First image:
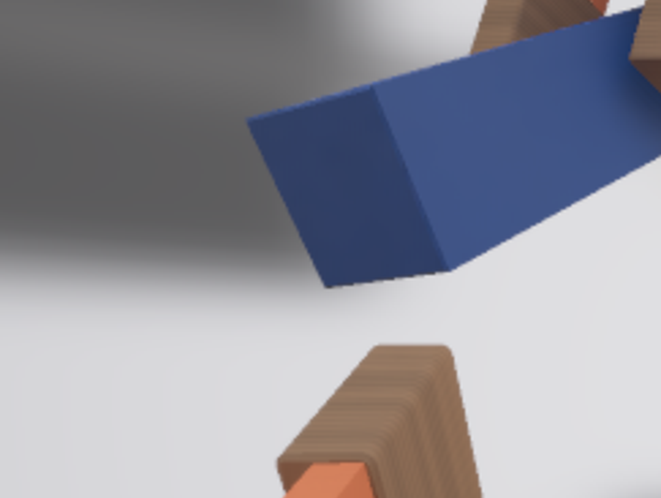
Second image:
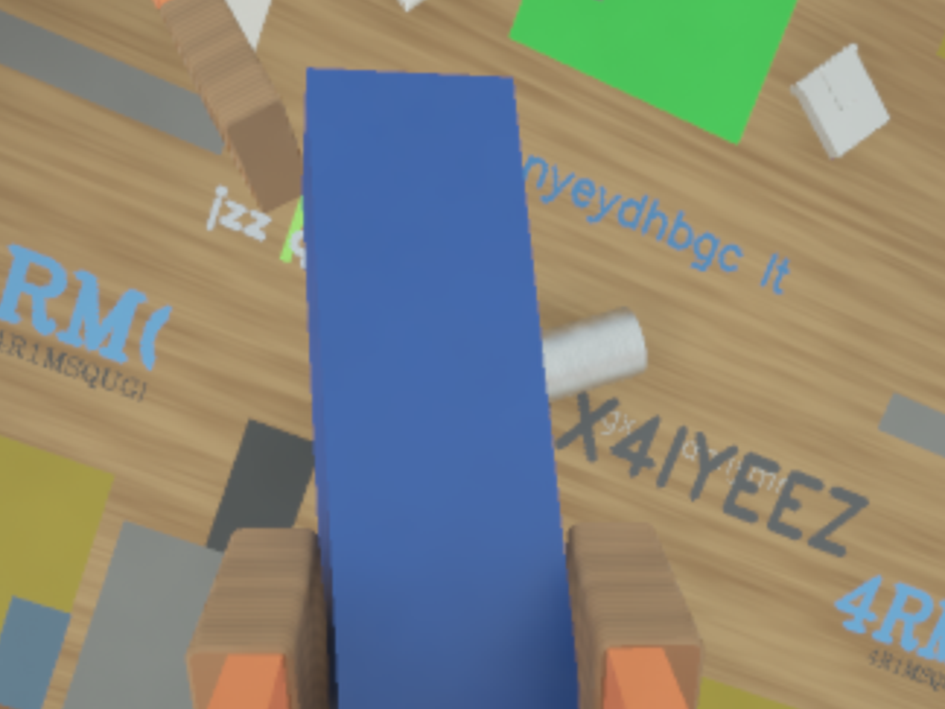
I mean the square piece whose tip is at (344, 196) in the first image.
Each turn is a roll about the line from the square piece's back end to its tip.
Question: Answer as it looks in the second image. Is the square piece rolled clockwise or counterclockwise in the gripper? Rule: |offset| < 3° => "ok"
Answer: Clockwise

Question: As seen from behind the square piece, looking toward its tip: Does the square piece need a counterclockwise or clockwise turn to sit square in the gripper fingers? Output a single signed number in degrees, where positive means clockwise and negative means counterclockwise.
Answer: -9

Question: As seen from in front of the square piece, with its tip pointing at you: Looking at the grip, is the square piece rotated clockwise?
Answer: No
